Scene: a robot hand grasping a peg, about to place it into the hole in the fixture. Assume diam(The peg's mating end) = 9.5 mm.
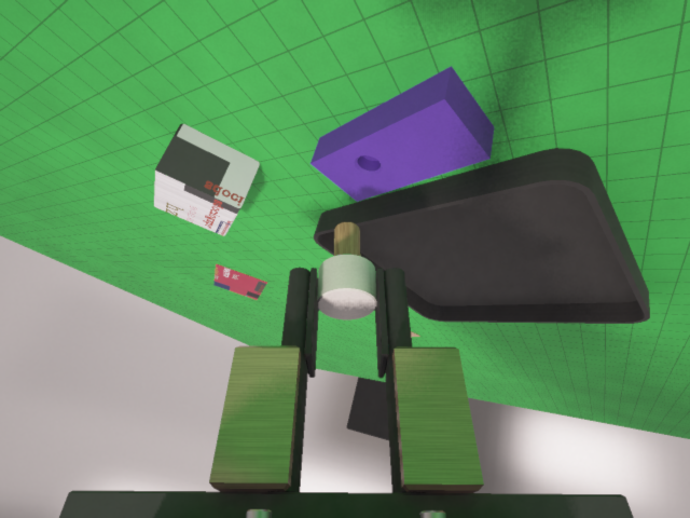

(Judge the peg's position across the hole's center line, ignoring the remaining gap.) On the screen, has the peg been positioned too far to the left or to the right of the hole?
It has been positioned too far to the left.
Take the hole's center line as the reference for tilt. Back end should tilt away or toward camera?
away
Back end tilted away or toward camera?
toward
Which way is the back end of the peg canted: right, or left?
It's canted right.
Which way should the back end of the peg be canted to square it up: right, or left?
It should be canted left.
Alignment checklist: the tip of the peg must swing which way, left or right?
right
